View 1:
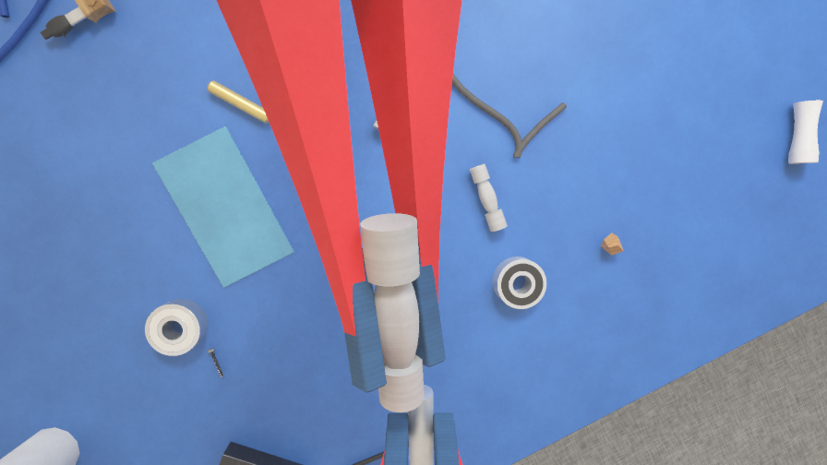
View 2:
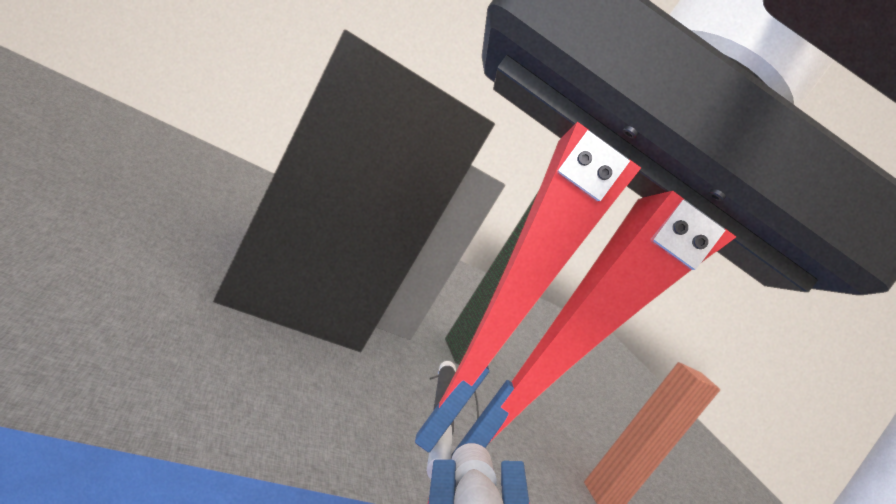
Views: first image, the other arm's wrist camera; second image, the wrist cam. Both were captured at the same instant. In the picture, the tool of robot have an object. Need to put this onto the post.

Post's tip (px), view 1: (420, 392)
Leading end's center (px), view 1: (401, 397)
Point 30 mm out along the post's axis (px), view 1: (419, 309)
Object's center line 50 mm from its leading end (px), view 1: (390, 241)
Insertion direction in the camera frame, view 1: [0.01, 0.95, 0.30]
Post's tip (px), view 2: (438, 470)
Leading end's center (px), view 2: (471, 463)
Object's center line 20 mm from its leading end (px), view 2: (476, 494)
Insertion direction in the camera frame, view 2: [0.02, -0.02, 1.00]
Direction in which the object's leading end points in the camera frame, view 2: [-0.03, -0.01, 1.00]
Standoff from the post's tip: 6.5 mm
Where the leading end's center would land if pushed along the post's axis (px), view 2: (470, 454)
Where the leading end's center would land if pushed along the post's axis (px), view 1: (402, 415)
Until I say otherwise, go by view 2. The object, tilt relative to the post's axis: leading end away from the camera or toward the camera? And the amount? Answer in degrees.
Away, 1°
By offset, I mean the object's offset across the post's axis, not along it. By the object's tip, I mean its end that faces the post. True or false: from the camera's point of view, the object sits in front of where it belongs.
True
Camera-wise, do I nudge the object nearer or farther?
farther
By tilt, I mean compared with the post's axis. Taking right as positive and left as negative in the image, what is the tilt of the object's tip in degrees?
-3°
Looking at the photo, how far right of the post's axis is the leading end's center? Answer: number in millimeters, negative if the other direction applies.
10.9
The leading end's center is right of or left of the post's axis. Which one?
Right
